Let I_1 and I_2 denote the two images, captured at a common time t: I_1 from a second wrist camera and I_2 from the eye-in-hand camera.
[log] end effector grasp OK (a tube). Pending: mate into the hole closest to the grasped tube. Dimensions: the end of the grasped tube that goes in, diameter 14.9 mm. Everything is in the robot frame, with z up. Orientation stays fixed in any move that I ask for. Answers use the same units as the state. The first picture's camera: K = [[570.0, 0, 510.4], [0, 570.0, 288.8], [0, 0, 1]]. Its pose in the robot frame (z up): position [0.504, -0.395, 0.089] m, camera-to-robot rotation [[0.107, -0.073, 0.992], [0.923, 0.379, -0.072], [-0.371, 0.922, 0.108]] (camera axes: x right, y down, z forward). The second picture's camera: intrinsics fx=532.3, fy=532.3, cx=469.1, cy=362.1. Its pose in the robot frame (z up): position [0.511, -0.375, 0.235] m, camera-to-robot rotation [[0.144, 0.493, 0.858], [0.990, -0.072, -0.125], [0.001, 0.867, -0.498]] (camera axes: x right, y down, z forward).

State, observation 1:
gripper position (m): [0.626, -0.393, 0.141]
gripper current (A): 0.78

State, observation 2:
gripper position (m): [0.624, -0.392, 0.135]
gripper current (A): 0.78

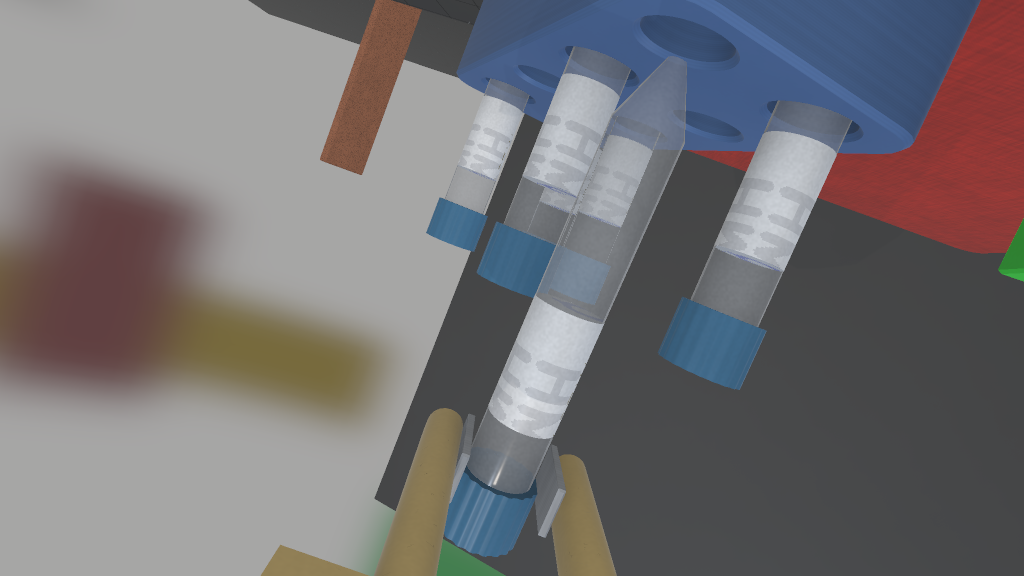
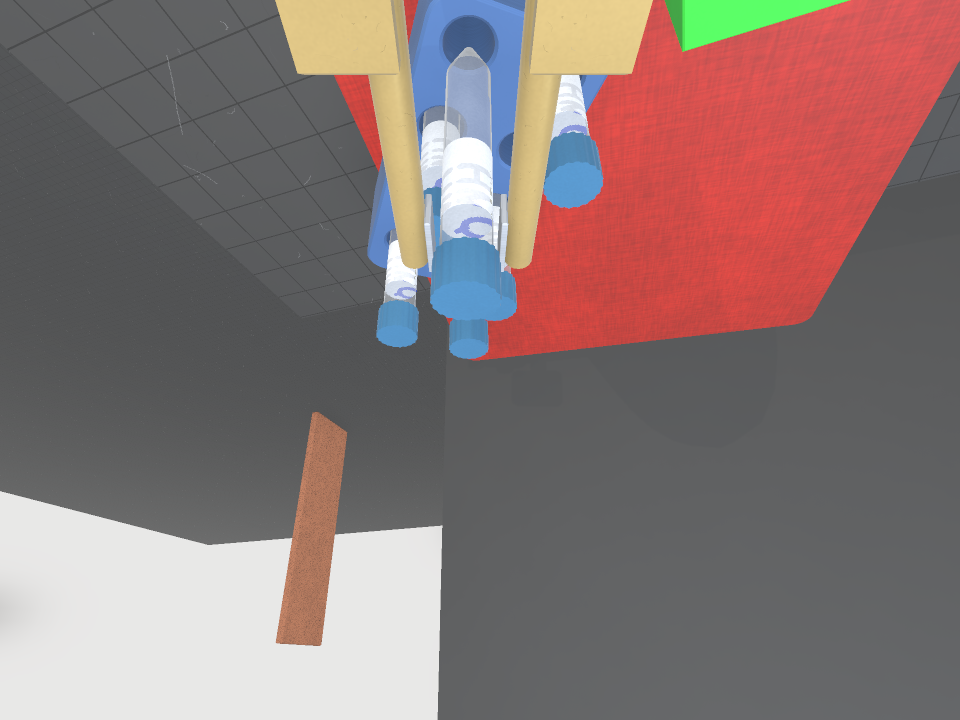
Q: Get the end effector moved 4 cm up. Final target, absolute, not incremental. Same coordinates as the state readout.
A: [0.624, -0.392, 0.175]

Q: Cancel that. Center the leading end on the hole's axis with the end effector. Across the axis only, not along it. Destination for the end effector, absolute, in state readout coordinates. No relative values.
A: [0.624, -0.392, 0.135]

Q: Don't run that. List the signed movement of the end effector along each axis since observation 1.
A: [-0.002, 0.001, -0.006]
